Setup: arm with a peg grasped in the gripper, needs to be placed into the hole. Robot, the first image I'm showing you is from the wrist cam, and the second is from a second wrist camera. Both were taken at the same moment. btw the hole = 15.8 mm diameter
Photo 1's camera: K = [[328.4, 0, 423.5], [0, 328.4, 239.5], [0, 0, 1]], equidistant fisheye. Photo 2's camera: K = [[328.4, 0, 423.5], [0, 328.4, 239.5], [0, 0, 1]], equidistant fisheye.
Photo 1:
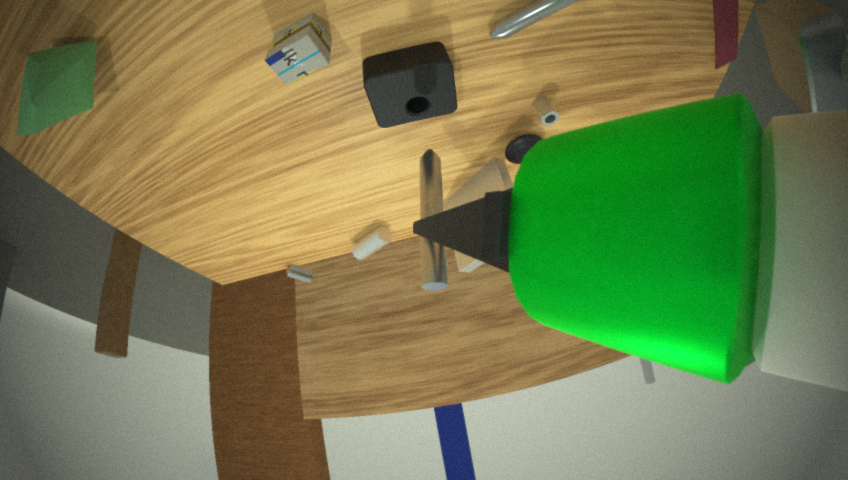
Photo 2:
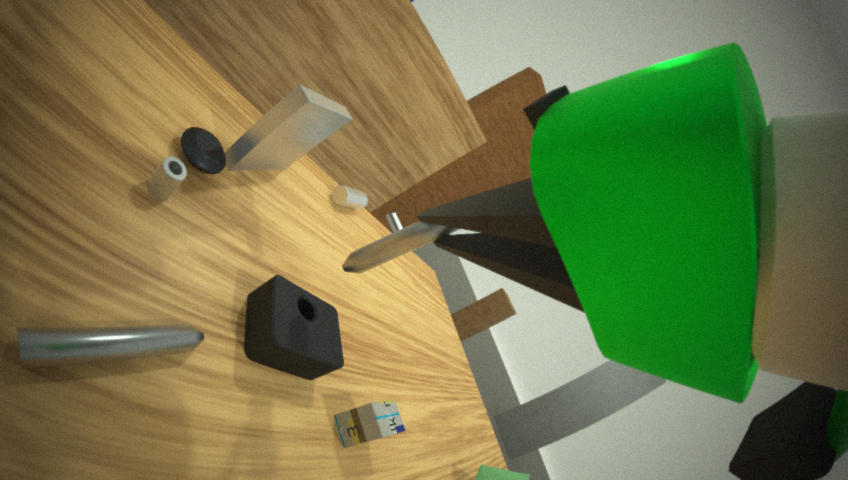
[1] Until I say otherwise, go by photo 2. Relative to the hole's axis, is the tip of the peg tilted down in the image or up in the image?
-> up
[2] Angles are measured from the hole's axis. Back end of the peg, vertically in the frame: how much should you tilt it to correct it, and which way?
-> 6°, up
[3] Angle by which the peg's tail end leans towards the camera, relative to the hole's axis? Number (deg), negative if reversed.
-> -6
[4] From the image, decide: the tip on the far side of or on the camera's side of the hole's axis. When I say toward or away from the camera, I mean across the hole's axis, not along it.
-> far side
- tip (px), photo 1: (429, 151)
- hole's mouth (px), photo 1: (417, 106)
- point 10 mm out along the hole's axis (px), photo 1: (420, 115)
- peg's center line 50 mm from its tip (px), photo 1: (432, 214)
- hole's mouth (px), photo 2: (307, 308)
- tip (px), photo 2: (344, 268)
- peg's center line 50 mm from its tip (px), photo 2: (417, 234)
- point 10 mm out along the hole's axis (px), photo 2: (319, 302)
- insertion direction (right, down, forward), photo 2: [-0.85, 0.49, 0.21]
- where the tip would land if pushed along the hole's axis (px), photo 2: (306, 291)
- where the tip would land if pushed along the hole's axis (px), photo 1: (422, 119)
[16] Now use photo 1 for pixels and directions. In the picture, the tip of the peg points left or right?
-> right
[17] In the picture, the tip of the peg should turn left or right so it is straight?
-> left
